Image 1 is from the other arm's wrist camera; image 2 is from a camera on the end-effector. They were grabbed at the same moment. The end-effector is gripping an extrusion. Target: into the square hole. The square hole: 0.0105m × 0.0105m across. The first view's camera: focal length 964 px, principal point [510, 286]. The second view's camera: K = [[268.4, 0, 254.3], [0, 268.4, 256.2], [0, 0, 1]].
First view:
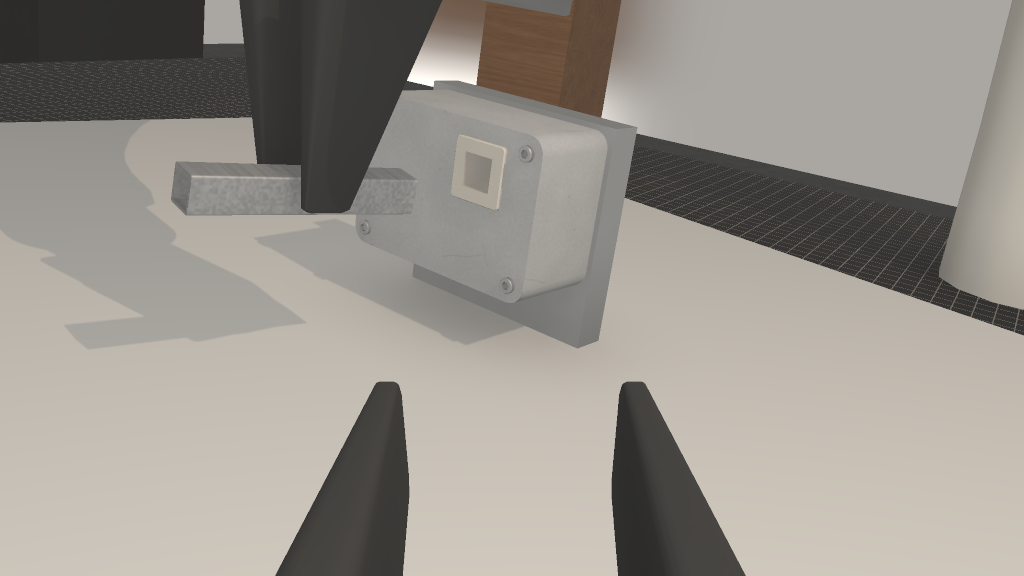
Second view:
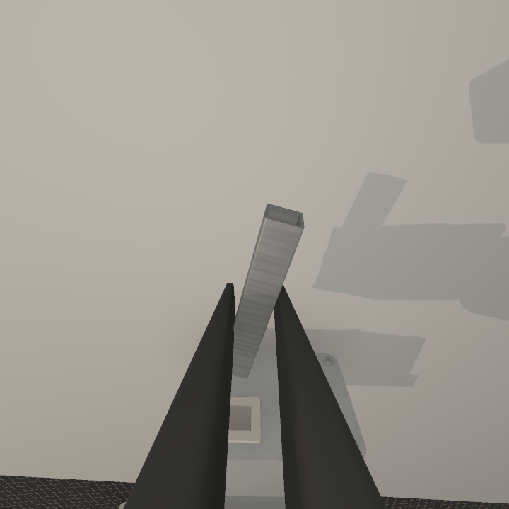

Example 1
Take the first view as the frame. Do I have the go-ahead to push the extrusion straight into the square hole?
No. Swing the extrusion's tail end 7° toward the bottom of the picture and 9° to the near side, pivoting on its leading end. Roll it 6° counterclockwise, as seen from its tail end. Shift the extrusion 3 mm toward the top of the picture. Then push it straight in.
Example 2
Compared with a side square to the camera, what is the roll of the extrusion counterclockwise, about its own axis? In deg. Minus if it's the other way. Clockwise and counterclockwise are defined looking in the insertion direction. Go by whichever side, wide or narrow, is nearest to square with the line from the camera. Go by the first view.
-21
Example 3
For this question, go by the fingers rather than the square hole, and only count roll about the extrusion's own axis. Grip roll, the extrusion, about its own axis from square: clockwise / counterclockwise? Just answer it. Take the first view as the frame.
Clockwise
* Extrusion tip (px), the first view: [405, 191]
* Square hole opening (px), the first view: [476, 172]
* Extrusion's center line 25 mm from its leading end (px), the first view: [324, 190]
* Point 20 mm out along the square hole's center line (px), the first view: [429, 178]
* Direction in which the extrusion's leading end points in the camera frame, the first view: [0.76, -0.05, 0.65]
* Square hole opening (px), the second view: [238, 417]
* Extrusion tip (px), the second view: [236, 363]
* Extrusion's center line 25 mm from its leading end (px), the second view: [251, 317]
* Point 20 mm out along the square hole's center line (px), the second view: [239, 387]
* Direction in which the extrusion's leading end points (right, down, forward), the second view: [-0.23, 0.82, 0.53]
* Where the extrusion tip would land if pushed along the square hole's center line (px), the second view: [235, 411]
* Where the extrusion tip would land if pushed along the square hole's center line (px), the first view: [479, 181]
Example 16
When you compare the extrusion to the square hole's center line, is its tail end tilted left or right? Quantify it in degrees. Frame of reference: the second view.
11° right
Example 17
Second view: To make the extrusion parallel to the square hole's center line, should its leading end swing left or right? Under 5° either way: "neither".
Right
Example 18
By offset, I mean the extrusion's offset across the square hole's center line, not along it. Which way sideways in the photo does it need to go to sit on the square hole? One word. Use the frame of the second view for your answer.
right
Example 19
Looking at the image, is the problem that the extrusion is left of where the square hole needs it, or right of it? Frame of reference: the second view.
It's left of it.
